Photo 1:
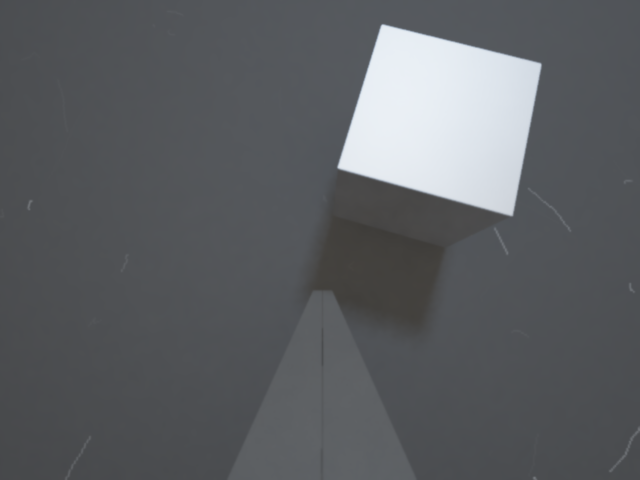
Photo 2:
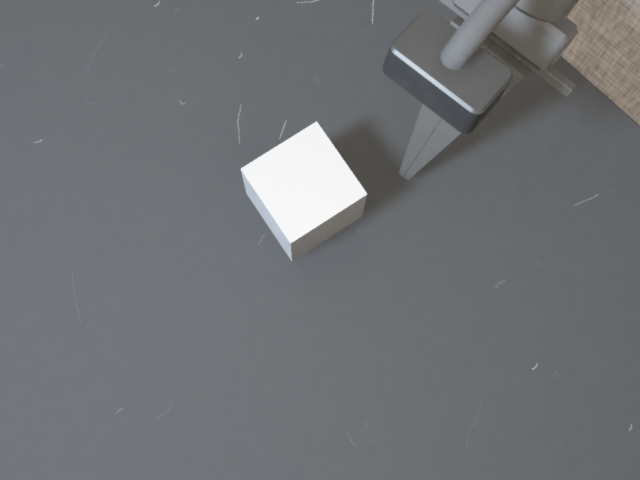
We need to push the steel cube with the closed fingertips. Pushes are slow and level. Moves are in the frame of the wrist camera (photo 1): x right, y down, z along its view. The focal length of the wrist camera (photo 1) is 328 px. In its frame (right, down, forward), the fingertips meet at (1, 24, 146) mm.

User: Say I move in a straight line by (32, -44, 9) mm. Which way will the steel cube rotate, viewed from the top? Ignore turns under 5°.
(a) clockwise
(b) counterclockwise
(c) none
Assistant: c

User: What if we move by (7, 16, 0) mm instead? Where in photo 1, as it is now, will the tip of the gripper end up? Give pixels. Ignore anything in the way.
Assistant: (338, 330)
